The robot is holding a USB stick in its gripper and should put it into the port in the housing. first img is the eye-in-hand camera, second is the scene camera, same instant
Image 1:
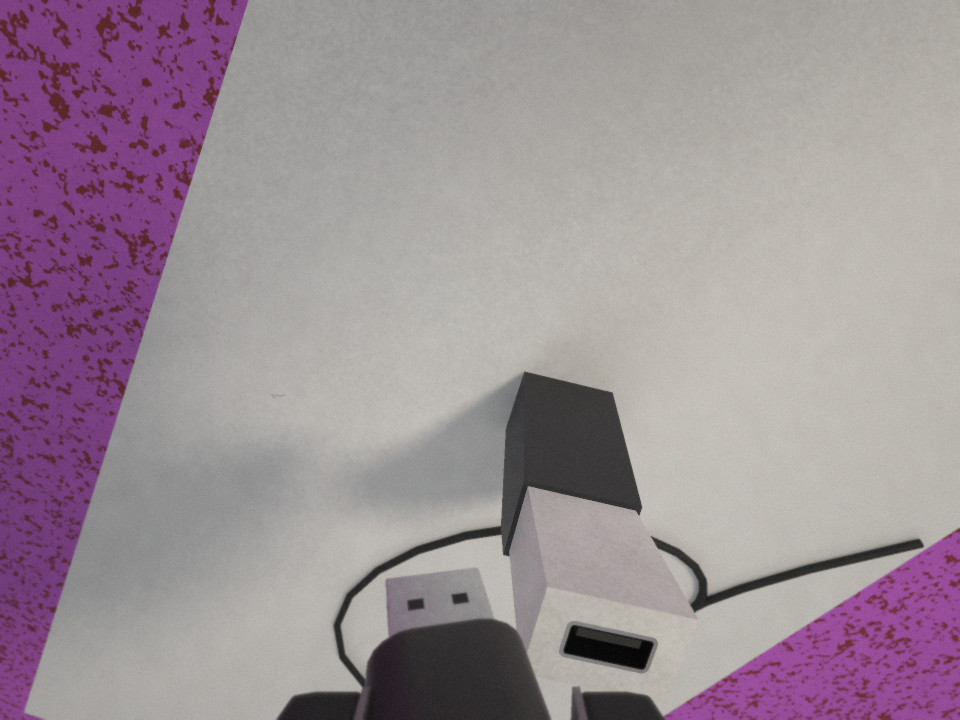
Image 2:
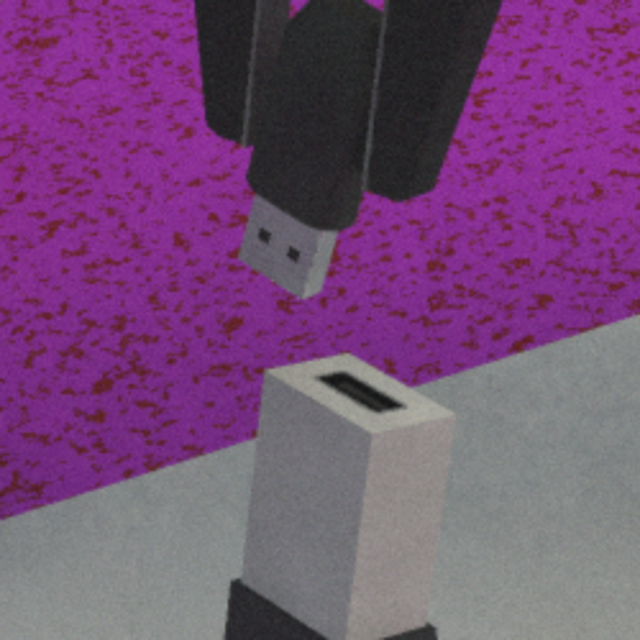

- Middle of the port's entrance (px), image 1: (608, 647)
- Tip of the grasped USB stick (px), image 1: (432, 586)
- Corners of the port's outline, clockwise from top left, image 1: (571, 623), (654, 641), (644, 670), (562, 652)
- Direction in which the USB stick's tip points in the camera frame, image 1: [-0.20, -0.25, 0.95]
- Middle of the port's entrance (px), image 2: (360, 392)
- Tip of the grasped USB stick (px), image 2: (279, 275)
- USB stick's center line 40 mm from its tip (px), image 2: (351, 18)
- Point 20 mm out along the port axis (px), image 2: (378, 251)
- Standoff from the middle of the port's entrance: 5.3 mm
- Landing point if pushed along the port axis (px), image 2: (275, 311)
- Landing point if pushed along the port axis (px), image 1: (436, 562)

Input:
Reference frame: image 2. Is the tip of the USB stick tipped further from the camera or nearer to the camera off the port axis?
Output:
Further

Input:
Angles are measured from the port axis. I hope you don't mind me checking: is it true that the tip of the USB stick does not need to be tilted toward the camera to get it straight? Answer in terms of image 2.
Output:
No

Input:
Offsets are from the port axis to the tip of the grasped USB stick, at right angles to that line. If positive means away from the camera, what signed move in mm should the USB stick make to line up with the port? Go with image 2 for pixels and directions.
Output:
-25.1 mm

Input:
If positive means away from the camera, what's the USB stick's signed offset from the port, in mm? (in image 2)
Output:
+25.1 mm

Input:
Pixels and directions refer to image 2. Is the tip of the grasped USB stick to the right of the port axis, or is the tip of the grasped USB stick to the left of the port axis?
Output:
Left

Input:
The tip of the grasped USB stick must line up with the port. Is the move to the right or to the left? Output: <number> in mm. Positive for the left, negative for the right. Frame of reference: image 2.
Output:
-12.9

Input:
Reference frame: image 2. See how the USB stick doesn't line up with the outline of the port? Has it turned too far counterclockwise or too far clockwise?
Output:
counterclockwise

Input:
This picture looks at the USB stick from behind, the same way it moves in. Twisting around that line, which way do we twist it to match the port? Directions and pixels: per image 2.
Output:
Clockwise.

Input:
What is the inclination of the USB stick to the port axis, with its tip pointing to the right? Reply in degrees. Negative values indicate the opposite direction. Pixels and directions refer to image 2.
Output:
-8

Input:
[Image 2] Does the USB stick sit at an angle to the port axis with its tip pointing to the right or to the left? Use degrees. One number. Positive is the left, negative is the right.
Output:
8
